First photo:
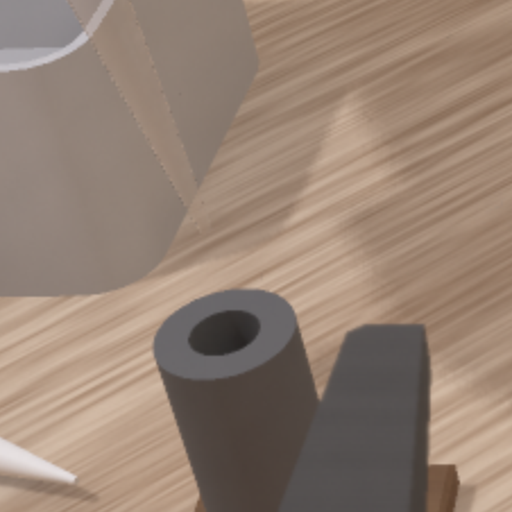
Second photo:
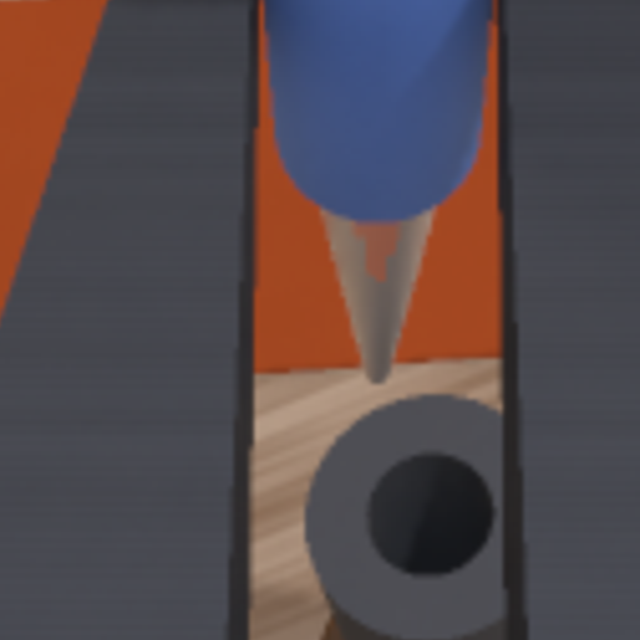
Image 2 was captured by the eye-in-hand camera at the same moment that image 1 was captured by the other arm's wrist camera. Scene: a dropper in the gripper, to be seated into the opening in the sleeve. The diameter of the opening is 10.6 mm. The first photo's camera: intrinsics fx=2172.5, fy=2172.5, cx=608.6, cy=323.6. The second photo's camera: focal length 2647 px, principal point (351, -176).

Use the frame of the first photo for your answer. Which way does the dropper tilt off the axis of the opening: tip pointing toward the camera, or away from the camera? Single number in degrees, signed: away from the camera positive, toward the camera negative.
-8.0

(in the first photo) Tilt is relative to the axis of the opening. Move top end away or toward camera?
toward
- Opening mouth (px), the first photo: (224, 332)
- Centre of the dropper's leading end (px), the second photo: (377, 373)

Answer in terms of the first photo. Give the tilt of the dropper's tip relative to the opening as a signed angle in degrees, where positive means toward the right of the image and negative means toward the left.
+7.4°
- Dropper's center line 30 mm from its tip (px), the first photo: (118, 40)
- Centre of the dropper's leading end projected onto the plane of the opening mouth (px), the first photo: (240, 342)
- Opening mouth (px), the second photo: (430, 514)
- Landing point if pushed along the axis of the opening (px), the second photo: (408, 476)
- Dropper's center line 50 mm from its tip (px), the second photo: (377, 126)
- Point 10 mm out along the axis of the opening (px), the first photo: (207, 278)

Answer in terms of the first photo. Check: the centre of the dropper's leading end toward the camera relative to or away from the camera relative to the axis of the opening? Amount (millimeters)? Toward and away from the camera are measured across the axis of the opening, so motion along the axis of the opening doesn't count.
Toward, 3.4 mm

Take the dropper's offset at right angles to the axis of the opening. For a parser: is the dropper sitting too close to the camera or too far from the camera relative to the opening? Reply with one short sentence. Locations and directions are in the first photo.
It is too close to the camera.
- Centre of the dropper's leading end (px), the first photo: (206, 229)

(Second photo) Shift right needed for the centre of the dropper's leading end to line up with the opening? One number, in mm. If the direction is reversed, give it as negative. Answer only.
0.8

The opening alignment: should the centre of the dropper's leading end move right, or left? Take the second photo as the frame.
Right
